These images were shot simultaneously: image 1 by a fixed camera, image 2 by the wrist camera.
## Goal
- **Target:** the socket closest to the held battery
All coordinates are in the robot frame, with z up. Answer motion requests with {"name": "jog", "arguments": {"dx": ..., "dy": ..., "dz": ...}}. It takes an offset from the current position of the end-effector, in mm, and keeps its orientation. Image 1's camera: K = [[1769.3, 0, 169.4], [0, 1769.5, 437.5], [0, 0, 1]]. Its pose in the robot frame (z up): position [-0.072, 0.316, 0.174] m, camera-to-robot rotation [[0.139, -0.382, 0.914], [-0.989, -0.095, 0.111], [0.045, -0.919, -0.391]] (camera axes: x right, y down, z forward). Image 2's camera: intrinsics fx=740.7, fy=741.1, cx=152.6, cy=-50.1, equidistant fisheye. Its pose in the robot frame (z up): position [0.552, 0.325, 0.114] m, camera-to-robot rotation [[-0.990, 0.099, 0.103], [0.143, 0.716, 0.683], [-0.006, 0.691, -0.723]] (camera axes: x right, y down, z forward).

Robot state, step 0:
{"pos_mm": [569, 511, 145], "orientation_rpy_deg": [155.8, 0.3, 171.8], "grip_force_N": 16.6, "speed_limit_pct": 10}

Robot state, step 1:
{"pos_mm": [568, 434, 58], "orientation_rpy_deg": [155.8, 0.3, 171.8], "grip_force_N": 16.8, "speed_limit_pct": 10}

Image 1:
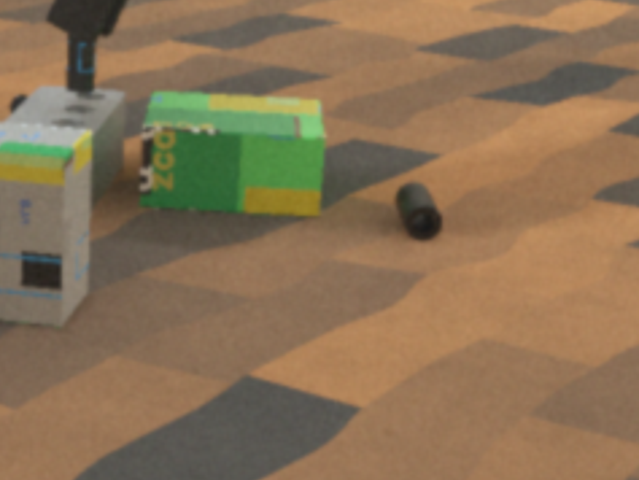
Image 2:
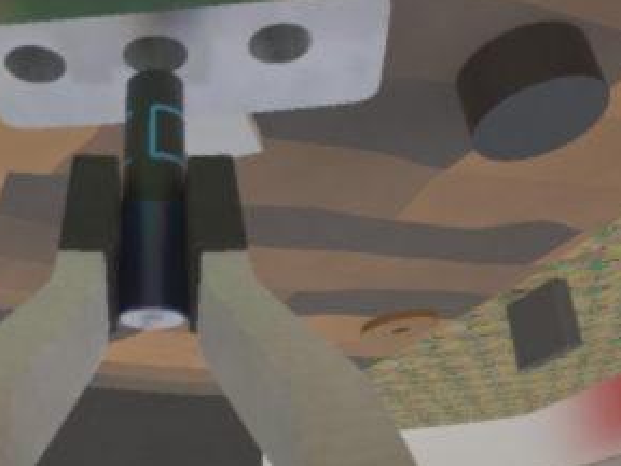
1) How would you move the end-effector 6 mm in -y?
{"name": "jog", "arguments": {"dx": 0, "dy": -6, "dz": 0}}
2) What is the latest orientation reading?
[155.8, 0.3, 171.8]
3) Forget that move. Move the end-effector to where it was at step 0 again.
{"name": "jog", "arguments": {"dx": 1, "dy": 77, "dz": 87}}
